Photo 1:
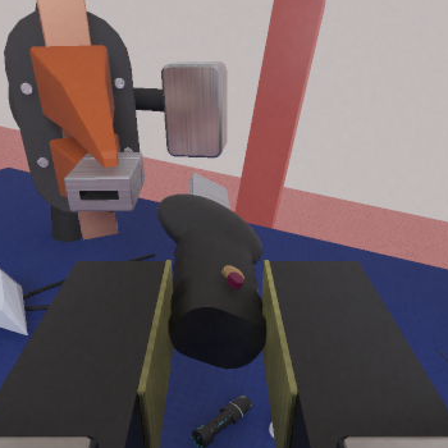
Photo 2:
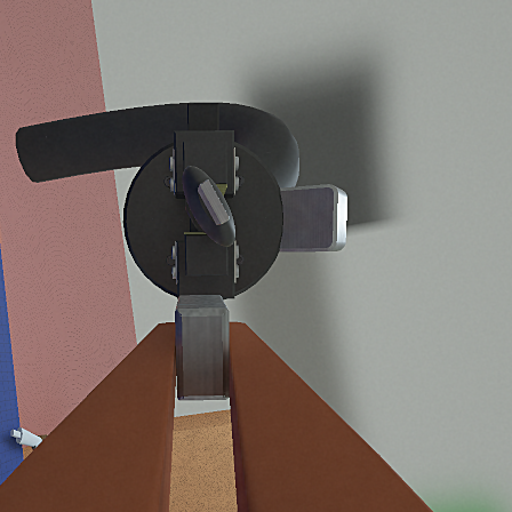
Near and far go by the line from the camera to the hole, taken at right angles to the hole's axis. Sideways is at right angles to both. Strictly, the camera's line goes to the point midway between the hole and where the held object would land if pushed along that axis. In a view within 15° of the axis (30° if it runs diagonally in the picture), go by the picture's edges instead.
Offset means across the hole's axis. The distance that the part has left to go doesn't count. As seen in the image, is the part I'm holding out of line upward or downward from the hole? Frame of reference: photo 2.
upward

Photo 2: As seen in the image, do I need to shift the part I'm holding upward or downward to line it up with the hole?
downward

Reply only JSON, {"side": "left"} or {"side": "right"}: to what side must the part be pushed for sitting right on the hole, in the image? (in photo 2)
{"side": "left"}

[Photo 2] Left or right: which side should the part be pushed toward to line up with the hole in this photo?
left
